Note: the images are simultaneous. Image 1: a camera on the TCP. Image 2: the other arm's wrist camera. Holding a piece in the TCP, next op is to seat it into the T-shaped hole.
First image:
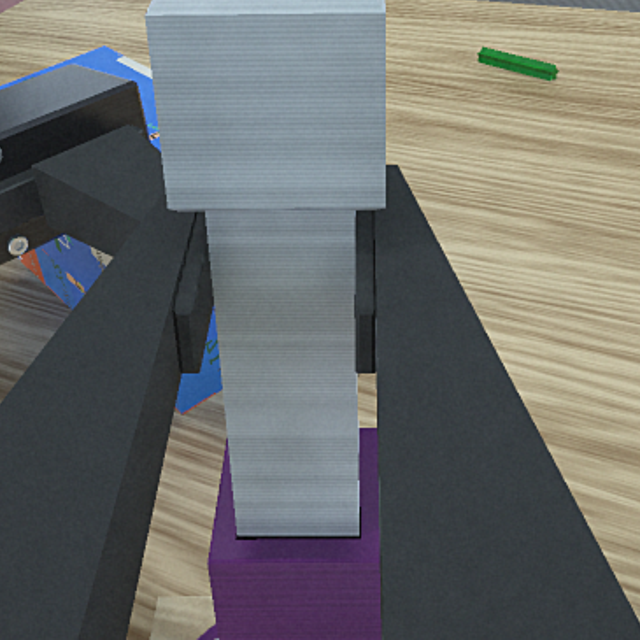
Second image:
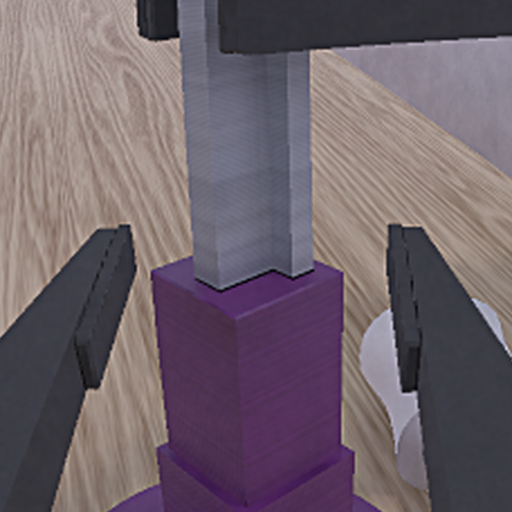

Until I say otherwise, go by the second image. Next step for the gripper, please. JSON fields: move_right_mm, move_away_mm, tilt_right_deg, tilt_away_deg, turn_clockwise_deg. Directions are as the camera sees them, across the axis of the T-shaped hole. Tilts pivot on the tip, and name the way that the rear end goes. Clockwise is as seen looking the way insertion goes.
{"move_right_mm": 0.1, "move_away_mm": 0.1, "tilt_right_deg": 0, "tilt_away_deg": -1, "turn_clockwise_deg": 0}
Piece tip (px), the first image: (301, 486)
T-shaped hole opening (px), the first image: (301, 488)
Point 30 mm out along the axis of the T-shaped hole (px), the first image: (288, 329)
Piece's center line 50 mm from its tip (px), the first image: (286, 200)
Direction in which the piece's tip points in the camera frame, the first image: [0.02, 0.88, 0.47]
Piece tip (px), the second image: (245, 268)
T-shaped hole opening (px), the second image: (245, 270)
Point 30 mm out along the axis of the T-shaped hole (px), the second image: (239, 105)
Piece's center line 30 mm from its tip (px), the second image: (237, 103)
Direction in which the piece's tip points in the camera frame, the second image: [0.02, 0.95, 0.33]
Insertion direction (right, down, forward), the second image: [0.02, 0.94, 0.34]
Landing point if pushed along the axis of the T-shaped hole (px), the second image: (245, 270)
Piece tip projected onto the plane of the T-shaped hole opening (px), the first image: (301, 488)
